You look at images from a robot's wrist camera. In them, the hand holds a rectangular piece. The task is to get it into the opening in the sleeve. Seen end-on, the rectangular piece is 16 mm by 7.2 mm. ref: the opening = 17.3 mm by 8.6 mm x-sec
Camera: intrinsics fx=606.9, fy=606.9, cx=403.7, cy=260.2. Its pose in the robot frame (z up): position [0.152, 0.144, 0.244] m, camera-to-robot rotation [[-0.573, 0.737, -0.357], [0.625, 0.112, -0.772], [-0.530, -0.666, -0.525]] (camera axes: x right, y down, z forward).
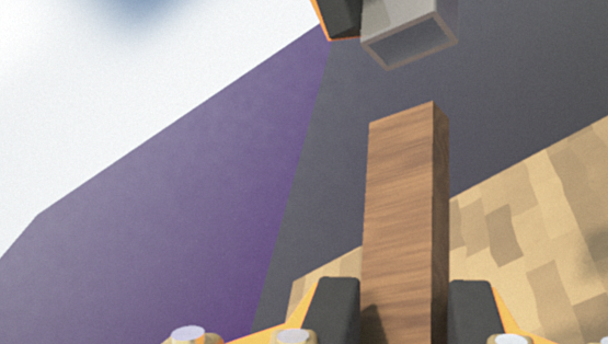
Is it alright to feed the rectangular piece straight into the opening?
Yes. It's lined up and straight, so push it straight in.
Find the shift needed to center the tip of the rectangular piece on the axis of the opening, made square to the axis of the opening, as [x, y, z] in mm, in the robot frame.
[0.3, -0.3, 0.3]
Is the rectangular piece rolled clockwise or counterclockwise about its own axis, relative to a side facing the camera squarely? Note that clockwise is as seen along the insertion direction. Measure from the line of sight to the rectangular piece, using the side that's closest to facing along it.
Counterclockwise
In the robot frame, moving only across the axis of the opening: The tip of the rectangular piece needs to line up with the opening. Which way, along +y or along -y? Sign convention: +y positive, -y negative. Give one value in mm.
0
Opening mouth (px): [409, 43]
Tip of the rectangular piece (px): [409, 120]
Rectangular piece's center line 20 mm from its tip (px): [406, 202]
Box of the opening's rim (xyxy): [367, 17, 450, 66]
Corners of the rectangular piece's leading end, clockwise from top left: [369, 122], [432, 100], [449, 118], [387, 138]
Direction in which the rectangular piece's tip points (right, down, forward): [0.03, -0.93, 0.37]
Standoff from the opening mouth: 21 mm
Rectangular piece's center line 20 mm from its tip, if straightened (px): [406, 202]
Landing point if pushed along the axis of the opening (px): [411, 43]
